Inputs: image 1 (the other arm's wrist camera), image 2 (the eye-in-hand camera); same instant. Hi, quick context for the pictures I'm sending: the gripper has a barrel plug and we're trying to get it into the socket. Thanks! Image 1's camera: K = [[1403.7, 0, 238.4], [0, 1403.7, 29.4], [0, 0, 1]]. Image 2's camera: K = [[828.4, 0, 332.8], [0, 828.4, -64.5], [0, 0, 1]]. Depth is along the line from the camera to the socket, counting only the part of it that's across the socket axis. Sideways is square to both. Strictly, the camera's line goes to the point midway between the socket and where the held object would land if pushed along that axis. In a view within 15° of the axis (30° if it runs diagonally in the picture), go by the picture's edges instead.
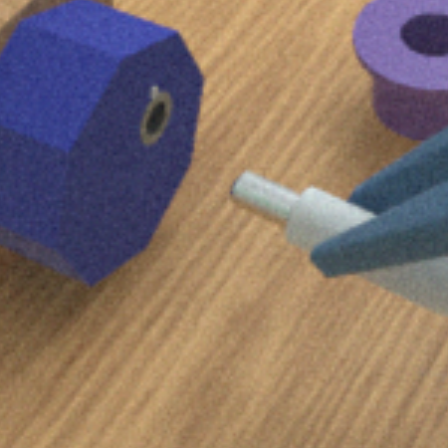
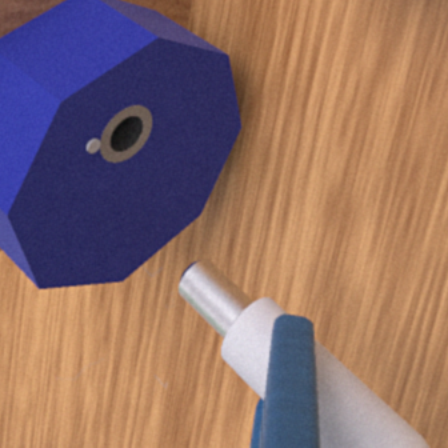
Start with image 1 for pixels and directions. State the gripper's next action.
Swing the barrel plug's rear end 3° toward the top of the picture and 2° further from the camera, pivoting on its tip. Move the barrel plug 5 mm toward the top of the picture and 8 mm further from the camera. Then guide it straight in.
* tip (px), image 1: (237, 185)
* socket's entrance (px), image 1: (156, 118)
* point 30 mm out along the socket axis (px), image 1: (324, 183)
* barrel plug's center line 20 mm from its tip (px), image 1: (355, 240)
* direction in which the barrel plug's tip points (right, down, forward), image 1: [-0.83, -0.34, 0.45]
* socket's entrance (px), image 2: (126, 133)
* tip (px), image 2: (191, 273)
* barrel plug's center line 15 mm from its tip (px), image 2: (270, 350)
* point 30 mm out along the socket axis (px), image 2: (272, 246)
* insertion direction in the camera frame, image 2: [-0.74, -0.32, 0.58]
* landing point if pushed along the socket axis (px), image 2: (100, 194)
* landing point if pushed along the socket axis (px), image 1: (122, 139)
